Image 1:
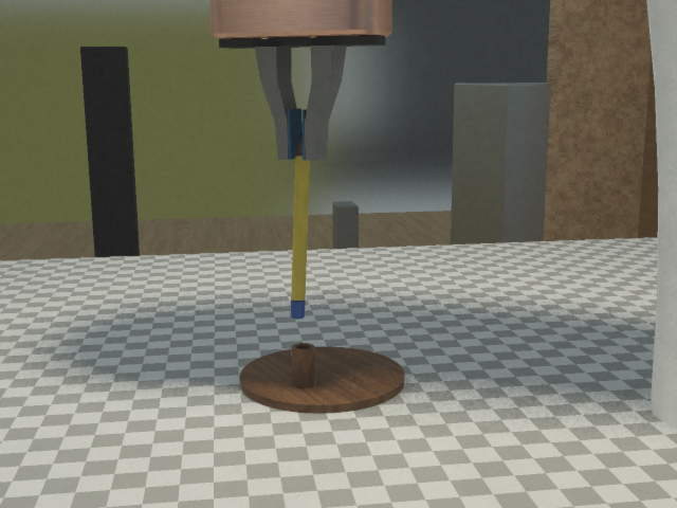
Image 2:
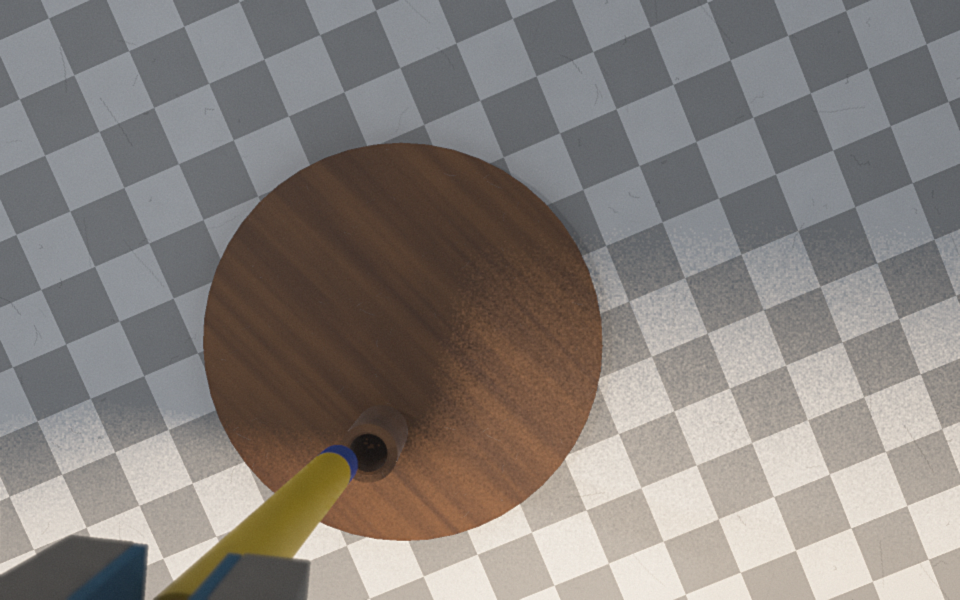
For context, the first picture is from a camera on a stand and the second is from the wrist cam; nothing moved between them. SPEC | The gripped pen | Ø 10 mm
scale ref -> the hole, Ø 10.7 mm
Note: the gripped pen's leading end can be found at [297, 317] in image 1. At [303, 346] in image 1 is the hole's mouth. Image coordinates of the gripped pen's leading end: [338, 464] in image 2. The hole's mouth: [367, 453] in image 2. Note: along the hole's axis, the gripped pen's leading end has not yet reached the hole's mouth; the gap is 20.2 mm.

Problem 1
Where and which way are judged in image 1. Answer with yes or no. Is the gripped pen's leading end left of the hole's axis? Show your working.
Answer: Leading end at [297, 317], hole at [303, 346]
Gap along the axis ≈ 20.2 mm
Pushed straight in, it lands at [298, 345]
Its miss has a component of 5.0 px left
Scale that way ≈ 1.41 px/mm
Offset = 5.0 / 1.41 = 3.5 mm
Answer: yes
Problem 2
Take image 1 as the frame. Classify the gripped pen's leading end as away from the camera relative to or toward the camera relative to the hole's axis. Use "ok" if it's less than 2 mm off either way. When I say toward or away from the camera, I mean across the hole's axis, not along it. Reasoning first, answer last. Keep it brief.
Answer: Image 1: leading end at [297, 317], hole at [303, 346]
Image 2: leading end at [338, 464], hole at [367, 453]
Let g be the gap along the axis, d the offset away from image 1's camera, and s the offset to the right in image 1
s ≈ -3.5 mm
In image 1 it looks 20.2 mm out along the axis: 0.95 g + 0.32 d = 20.2
In image 2 it looks -4.9 mm across the axis (right is positive): -0.75 d + 0.66 s = -4.9
Solving: g = 20.1 mm, d = 3.5 mm
Answer: away
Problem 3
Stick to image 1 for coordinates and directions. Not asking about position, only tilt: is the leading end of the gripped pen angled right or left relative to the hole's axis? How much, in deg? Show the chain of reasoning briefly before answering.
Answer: Leading end at [297, 317]
50 mm back along its center line: [299, 247]
If it were straight, that would be at [296, 248]
The difference has a component of 3.5 px right
At about 1.44 px/mm, that's 3.5 / 1.44 = 2.4 mm
Its back end leans asin(2.4 / 50) = 3° that way, so its leading end points left
Answer: left, 3°
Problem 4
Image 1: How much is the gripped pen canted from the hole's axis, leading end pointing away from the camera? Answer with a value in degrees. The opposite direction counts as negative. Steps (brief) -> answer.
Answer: If it were straight, the gripped pen would be seen about 73° from end-on
It's seen about 78° from end-on
Its back end leans 78 - 73 = 5° away from the camera, so its leading end points toward the camera
Answer: -5
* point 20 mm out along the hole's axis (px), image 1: [302, 319]
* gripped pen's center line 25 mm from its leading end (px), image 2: [320, 483]
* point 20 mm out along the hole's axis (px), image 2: [356, 472]
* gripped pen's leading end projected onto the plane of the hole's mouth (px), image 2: [351, 445]
